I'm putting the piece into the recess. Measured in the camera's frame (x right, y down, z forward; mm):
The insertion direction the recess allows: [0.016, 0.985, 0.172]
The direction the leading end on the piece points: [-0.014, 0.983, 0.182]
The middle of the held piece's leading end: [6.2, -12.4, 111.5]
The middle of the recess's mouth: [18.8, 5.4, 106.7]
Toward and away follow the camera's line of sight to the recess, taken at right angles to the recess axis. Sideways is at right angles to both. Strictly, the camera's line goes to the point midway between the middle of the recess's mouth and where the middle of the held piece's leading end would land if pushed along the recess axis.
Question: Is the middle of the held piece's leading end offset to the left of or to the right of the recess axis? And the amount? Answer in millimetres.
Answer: 13.2 mm left

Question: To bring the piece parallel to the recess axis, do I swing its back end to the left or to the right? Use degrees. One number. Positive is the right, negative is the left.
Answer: -2

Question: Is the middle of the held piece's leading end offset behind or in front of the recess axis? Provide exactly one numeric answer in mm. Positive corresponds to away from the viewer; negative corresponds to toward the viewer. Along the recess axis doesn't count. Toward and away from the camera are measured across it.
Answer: 6.3

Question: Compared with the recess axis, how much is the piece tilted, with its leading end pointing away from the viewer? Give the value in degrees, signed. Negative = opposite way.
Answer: 0
